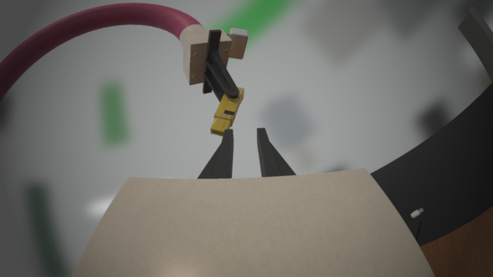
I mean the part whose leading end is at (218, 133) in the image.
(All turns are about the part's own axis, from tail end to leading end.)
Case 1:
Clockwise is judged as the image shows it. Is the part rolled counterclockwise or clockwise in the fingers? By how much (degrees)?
10° counterclockwise
